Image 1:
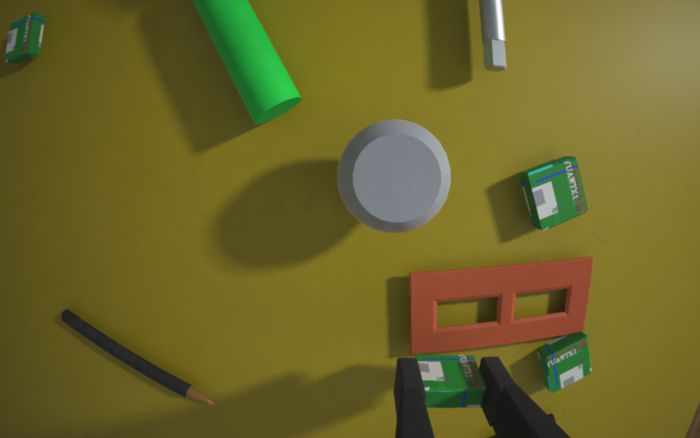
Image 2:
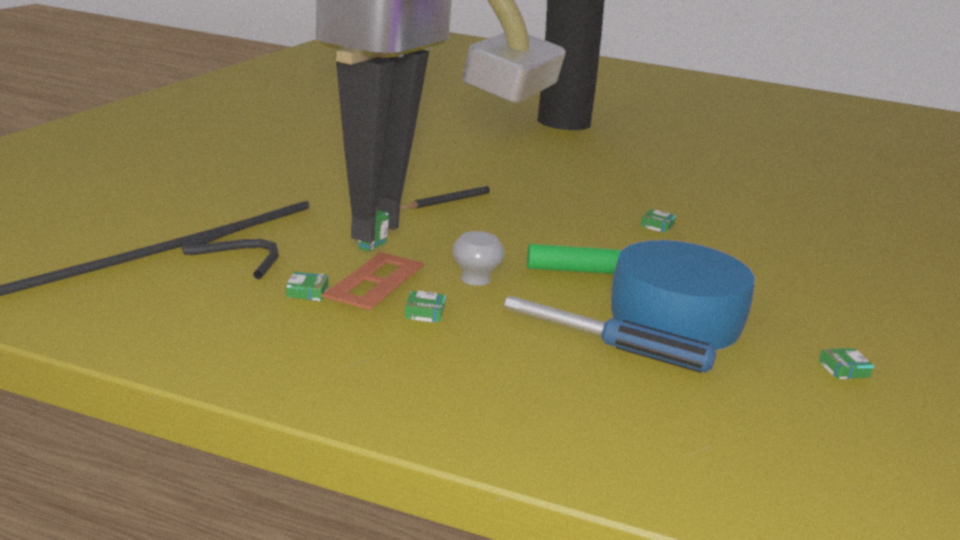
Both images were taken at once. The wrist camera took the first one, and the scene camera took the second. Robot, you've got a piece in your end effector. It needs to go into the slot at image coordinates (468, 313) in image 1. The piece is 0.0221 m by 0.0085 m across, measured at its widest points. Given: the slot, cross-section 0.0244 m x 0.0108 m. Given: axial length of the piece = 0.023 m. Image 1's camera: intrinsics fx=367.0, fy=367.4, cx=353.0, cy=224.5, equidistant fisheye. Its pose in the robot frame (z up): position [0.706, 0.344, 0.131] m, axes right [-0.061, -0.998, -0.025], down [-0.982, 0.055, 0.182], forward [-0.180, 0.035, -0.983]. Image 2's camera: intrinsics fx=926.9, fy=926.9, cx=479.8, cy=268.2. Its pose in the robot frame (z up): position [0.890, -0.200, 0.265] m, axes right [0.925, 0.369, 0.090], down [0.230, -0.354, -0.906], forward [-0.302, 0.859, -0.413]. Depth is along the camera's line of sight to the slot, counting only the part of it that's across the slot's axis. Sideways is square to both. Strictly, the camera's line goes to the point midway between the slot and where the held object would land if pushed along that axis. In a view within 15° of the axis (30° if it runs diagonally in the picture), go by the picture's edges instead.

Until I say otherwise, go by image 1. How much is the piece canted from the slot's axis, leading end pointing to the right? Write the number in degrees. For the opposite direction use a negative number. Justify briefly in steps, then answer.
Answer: Leading end at (442, 363)
20 mm back along its center line: (450, 394)
If it were straight, that would be at (454, 394)
The difference has a component of 3.2 px to the left
At about 3.03 px/mm, that's 3.2 / 3.03 = 1.1 mm
Its rear end leans asin(1.1 / 20) = 3° that way, so its leading end points to the right
Answer: 3
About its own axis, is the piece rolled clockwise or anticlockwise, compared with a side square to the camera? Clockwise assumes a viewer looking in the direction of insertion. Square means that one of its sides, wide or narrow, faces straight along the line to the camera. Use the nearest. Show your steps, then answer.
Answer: Across its leading end, its midline runs from (416, 362) to (468, 363)
Square to the camera, that would run from (416, 370) to (468, 355)
So it's rolled about 20° clockwise
Answer: Clockwise
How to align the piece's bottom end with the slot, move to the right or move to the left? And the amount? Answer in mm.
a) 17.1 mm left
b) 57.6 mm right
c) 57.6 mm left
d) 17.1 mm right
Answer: d
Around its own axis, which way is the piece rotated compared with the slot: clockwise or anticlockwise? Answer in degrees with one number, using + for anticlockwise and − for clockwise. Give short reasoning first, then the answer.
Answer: Across its leading end, its midline runs from (416, 362) to (468, 363)
Matched to the slot, that would run from (416, 365) to (469, 361)
So it's rolled about 6° clockwise
Answer: -6
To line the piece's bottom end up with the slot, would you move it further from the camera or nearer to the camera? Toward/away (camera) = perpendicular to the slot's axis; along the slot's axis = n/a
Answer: Nearer
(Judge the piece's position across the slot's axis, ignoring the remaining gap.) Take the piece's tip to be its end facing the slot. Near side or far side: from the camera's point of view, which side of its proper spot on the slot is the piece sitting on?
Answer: Far side
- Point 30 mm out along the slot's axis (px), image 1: (492, 351)
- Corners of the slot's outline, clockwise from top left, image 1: (437, 303), (498, 297), (496, 322), (437, 328)
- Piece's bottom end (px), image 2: (372, 246)
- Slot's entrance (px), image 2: (386, 268)
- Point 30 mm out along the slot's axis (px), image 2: (388, 226)
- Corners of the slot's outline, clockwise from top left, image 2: (370, 273), (387, 260), (401, 263), (385, 276)
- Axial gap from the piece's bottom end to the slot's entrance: 7.7 mm
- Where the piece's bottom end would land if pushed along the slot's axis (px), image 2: (371, 257)
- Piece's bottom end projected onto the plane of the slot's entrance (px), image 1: (439, 353)
